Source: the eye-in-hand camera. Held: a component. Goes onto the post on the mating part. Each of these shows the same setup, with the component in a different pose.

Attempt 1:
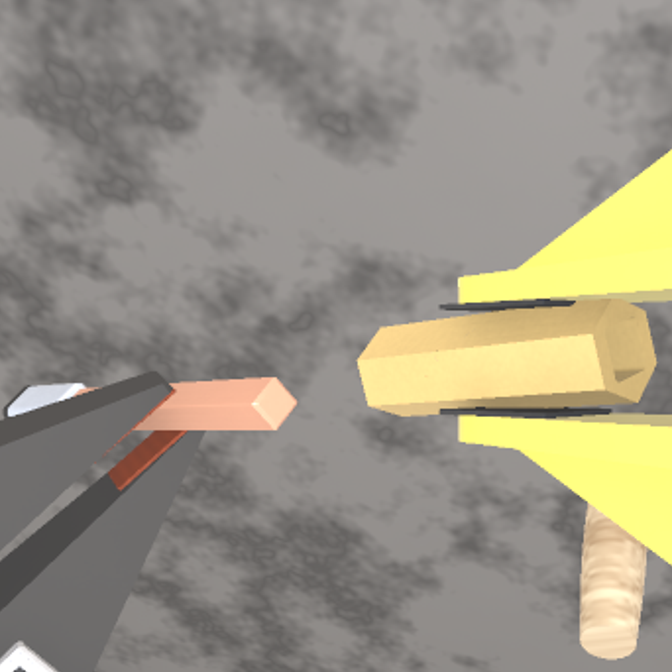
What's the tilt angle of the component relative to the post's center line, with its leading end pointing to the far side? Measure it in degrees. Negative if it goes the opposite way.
-2

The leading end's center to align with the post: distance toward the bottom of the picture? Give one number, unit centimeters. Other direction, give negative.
0.40

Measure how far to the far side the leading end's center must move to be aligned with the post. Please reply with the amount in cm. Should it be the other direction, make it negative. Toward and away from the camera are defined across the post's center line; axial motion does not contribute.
-0.18

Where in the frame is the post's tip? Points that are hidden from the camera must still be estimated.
(277, 403)

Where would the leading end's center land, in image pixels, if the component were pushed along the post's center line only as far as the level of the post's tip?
(286, 378)

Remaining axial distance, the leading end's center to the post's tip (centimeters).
2.59 cm

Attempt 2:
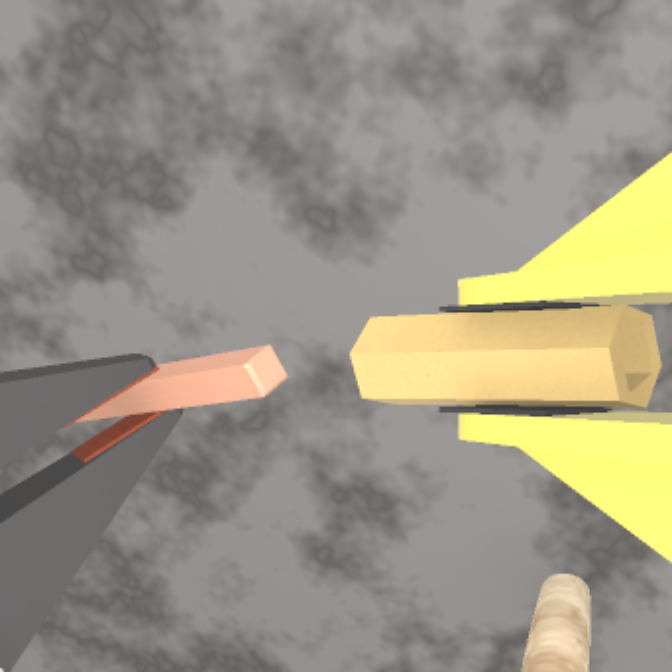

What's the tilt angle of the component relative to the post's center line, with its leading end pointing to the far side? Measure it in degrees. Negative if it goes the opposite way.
-2

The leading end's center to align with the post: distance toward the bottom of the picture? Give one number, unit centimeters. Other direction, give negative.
-0.12

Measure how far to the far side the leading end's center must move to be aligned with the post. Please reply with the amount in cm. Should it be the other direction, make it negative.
0.03

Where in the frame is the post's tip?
(269, 370)

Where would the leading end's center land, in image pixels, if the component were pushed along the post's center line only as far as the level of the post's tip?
(268, 377)

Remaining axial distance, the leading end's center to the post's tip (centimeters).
2.53 cm
